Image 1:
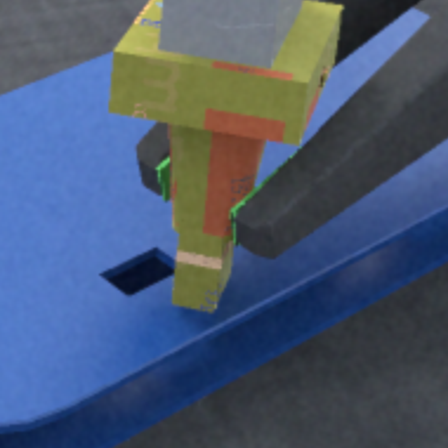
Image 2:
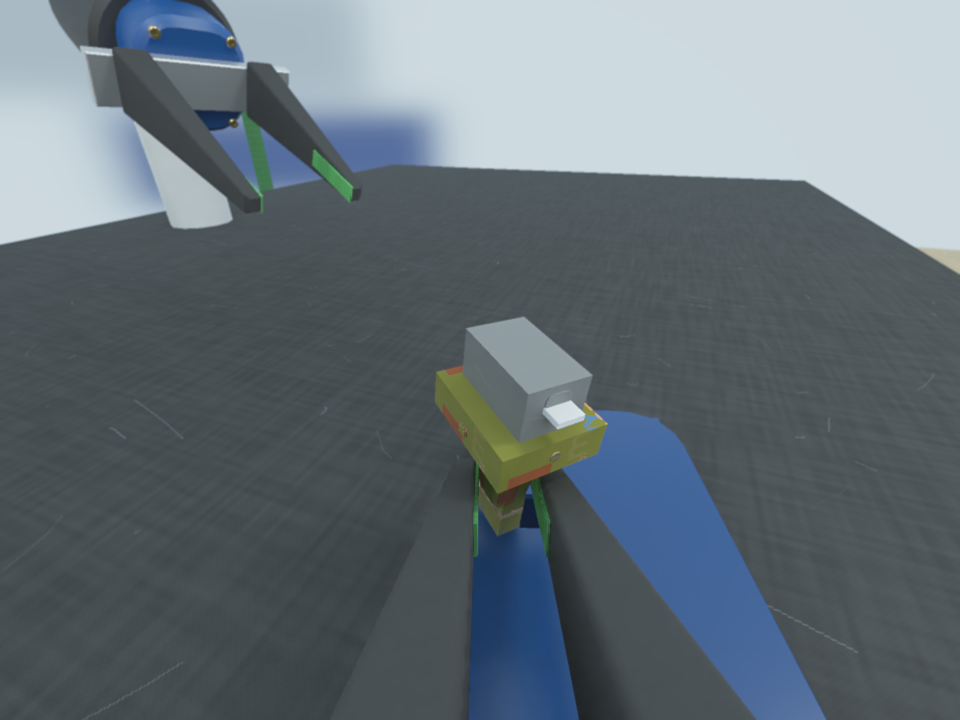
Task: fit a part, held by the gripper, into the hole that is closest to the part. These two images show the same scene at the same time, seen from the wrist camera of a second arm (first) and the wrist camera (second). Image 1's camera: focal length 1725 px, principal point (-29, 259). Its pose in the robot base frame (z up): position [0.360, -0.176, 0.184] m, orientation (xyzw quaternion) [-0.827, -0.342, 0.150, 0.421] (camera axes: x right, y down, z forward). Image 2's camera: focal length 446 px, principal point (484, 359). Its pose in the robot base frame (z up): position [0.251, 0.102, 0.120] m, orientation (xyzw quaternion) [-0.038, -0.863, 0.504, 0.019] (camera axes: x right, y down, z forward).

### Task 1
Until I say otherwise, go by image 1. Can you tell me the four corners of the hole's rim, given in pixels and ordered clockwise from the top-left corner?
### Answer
(98, 274), (156, 246), (186, 267), (128, 296)

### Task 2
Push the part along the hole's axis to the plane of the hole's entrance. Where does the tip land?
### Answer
(200, 295)

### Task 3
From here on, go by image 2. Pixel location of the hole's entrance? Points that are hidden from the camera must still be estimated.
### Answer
(531, 510)

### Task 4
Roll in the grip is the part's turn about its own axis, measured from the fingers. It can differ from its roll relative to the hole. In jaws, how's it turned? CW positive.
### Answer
-29°

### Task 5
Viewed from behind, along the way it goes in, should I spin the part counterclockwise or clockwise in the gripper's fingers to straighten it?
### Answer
clockwise

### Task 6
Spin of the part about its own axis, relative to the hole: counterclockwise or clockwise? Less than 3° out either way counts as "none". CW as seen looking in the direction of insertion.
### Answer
Counterclockwise

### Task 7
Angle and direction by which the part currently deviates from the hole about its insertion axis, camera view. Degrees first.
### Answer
32° counterclockwise

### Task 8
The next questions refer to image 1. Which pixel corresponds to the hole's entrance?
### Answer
(142, 271)

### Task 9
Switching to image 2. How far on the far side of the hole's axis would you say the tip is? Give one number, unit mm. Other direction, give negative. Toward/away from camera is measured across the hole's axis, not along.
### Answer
-3.6

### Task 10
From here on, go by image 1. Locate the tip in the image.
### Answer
(201, 290)

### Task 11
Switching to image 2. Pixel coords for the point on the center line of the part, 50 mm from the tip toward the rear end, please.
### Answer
(520, 380)

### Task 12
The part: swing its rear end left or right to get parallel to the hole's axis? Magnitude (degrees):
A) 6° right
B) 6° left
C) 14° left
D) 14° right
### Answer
B

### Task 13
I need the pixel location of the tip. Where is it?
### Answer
(496, 515)

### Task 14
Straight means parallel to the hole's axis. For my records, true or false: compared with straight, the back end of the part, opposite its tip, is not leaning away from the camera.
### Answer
True

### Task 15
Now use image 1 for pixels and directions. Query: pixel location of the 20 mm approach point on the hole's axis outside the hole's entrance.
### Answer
(155, 169)

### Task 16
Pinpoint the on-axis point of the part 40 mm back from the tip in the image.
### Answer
(228, 59)

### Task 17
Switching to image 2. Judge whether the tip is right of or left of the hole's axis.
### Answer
Left

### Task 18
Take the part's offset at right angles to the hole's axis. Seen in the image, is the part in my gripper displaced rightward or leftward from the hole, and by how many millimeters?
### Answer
Leftward, 10.1 mm

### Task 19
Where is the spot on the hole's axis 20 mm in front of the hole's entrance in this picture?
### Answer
(534, 459)

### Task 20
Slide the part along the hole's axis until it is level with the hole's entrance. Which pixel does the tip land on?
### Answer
(496, 517)

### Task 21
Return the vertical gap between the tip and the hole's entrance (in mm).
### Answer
1.0 mm
